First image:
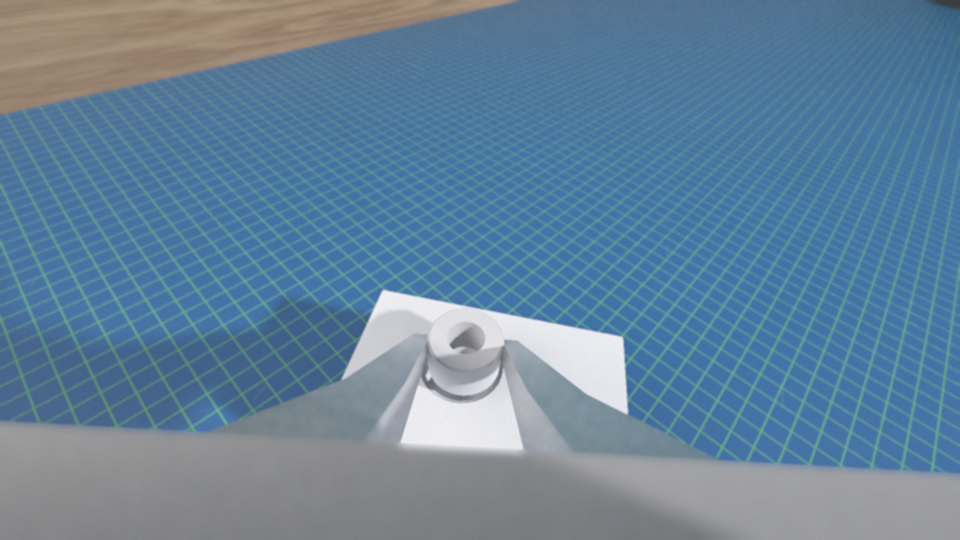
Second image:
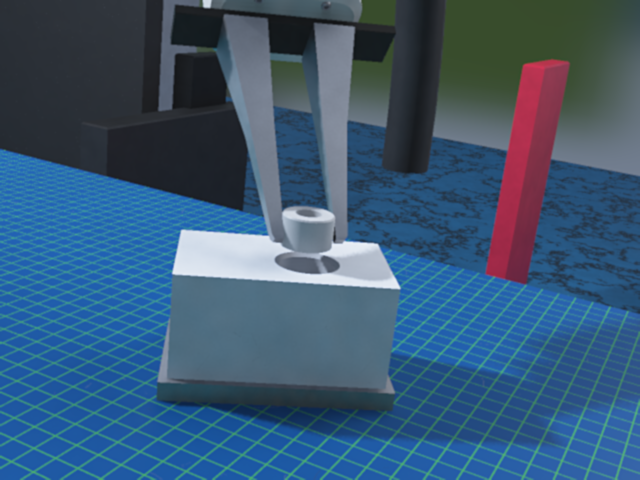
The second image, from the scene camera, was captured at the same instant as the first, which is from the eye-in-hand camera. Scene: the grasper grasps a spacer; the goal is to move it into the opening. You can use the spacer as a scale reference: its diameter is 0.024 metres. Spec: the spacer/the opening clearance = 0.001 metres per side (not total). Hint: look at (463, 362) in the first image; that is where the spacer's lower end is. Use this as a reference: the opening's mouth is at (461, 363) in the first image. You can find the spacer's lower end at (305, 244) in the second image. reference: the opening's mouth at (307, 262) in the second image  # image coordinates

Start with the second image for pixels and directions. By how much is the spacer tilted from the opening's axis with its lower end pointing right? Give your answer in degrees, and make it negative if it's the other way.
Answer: 0.0
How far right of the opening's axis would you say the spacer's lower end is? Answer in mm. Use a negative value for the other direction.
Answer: -1.6
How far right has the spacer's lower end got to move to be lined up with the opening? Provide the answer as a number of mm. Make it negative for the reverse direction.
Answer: 1.6
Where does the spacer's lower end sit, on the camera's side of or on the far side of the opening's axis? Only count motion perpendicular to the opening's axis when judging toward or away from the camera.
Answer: Far side
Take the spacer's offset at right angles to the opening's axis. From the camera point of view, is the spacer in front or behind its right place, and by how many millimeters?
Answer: Behind, 3.3 mm
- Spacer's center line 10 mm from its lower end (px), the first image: (465, 345)
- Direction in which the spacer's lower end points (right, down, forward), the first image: [-0.08, 0.68, 0.72]
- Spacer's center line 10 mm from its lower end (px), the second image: (307, 223)
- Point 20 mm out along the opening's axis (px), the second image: (311, 220)
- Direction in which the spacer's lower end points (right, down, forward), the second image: [-0.11, 0.95, 0.31]
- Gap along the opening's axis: 7.3 mm
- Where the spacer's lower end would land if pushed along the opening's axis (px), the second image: (303, 259)
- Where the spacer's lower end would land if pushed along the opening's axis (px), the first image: (462, 373)
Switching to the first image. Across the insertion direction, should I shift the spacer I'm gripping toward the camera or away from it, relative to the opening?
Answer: I should shift it away from the camera.
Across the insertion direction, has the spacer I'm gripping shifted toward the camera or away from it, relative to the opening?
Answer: It has shifted toward the camera.
